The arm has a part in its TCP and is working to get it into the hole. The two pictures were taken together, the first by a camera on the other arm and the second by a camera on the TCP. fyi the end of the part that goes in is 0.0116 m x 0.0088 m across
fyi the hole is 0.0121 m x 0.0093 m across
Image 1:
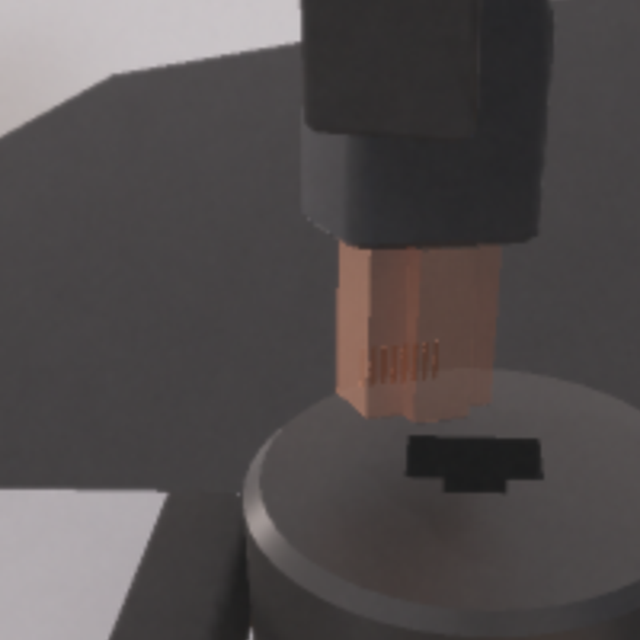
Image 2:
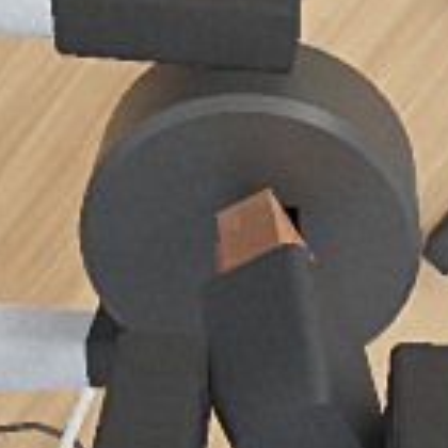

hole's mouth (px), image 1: (474, 457)
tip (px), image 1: (414, 400)
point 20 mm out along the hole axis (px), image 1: (484, 250)
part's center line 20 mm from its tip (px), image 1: (423, 169)
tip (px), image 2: (266, 236)
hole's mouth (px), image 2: (270, 249)
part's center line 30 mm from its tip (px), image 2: (301, 410)
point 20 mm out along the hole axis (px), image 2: (262, 351)
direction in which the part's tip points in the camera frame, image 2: [-0.20, -0.61, 0.77]
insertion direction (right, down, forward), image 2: [-0.05, -0.60, 0.80]
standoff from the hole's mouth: 5.7 mm
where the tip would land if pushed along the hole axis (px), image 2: (268, 210)
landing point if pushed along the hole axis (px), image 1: (413, 456)
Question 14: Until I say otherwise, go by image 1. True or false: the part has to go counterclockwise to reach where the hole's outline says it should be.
False.
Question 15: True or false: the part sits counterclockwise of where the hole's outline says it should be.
True.
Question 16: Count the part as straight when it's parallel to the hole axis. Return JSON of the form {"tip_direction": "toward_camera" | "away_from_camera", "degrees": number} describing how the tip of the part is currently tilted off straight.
{"tip_direction": "toward_camera", "degrees": 9}
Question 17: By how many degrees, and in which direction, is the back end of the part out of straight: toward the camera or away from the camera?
9°, away from the camera
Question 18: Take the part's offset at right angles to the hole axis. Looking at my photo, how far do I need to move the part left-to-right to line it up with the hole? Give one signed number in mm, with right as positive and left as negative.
+5.5 mm
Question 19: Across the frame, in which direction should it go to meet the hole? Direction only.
right
